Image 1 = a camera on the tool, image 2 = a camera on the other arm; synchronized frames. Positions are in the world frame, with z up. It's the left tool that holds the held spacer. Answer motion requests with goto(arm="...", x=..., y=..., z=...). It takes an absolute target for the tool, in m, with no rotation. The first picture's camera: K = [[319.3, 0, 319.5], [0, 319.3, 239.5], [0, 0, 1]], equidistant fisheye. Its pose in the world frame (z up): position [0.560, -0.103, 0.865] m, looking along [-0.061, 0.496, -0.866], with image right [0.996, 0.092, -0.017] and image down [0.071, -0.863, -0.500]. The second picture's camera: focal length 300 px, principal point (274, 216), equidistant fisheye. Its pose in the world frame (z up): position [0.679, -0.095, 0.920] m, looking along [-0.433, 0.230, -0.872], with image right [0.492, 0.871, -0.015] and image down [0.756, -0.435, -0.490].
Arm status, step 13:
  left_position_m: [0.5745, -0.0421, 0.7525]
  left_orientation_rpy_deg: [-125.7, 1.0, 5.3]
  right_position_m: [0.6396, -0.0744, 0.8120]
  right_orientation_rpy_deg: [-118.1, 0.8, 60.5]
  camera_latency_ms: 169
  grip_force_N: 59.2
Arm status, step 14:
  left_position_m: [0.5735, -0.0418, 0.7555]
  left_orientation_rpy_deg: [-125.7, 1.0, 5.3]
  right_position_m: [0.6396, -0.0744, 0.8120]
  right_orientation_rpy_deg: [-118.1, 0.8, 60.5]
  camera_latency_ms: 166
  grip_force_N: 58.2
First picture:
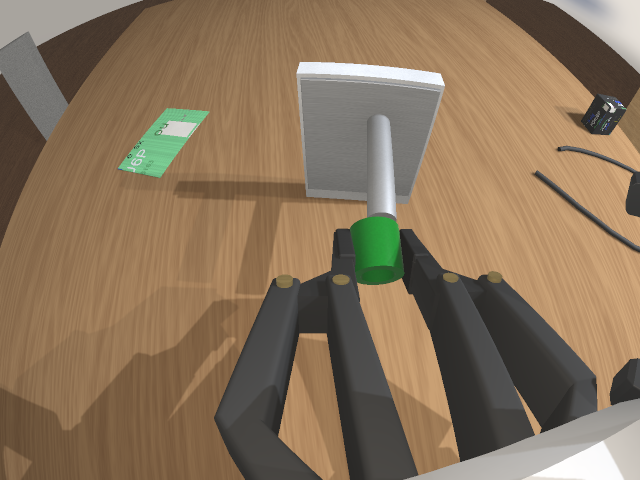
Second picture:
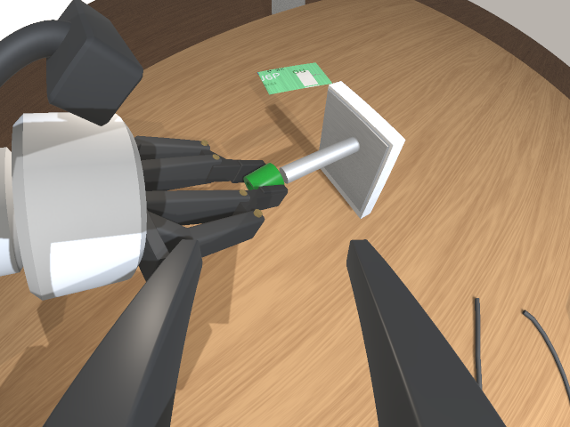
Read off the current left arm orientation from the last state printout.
[-125.7, 1.0, 5.3]
